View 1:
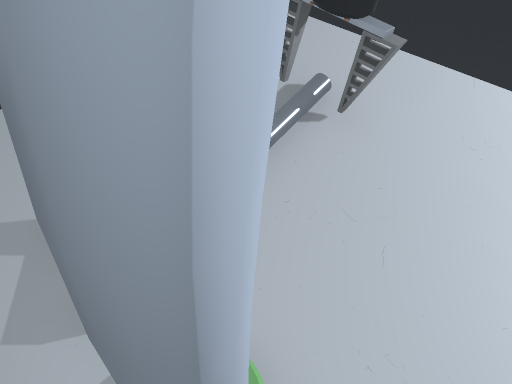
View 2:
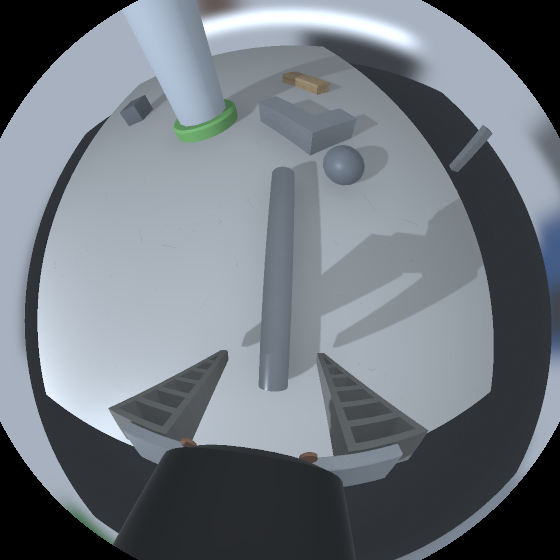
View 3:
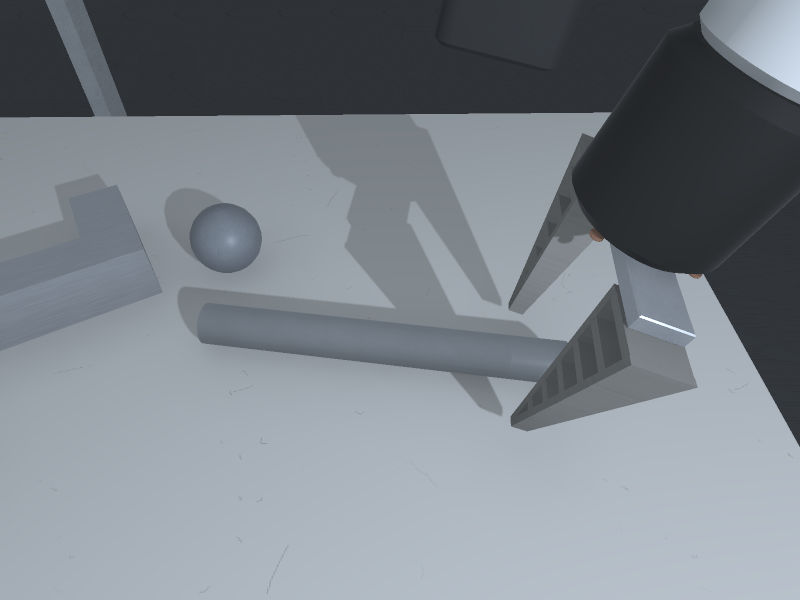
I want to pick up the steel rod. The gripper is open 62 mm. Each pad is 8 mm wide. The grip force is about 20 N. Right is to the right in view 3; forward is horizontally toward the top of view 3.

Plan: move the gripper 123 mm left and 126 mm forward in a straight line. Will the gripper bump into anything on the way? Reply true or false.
true
